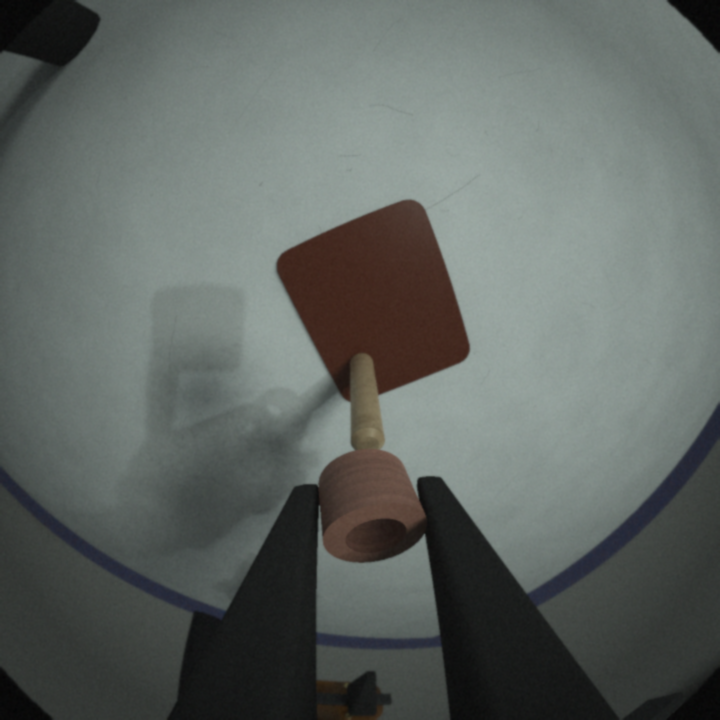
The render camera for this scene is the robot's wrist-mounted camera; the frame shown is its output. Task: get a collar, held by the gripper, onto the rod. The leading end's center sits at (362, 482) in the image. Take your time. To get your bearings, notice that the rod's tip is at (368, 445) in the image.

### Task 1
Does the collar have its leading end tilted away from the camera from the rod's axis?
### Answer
Yes
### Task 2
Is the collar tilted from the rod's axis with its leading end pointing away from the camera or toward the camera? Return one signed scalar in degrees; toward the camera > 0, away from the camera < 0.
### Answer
-3
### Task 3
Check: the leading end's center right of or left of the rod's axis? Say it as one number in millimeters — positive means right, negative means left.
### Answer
-2.0
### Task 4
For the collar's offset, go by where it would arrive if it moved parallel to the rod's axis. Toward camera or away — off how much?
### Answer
7.4 mm toward the camera.
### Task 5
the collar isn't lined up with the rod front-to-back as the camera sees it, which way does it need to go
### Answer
back, away from the camera
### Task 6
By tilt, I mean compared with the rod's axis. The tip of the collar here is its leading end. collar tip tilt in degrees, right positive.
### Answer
-8
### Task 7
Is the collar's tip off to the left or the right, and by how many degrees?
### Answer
The left, 8°
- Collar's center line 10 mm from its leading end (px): (370, 515)
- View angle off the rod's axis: 42°
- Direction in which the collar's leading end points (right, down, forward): [-0.16, -0.36, 0.92]
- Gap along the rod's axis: 21.1 mm
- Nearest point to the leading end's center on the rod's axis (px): (372, 500)
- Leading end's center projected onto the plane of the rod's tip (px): (360, 426)
